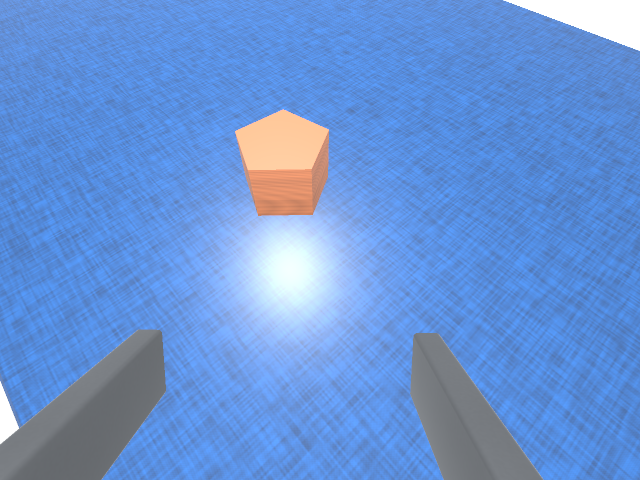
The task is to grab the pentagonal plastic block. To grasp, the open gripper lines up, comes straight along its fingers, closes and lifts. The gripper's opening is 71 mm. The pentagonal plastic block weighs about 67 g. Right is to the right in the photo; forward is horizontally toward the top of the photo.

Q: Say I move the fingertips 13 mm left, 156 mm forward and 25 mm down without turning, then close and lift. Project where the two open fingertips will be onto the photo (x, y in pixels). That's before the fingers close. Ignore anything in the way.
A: [221, 106] and [342, 107]

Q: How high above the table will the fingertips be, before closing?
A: 44 mm

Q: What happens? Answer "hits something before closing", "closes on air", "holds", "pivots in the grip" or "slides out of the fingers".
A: slides out of the fingers
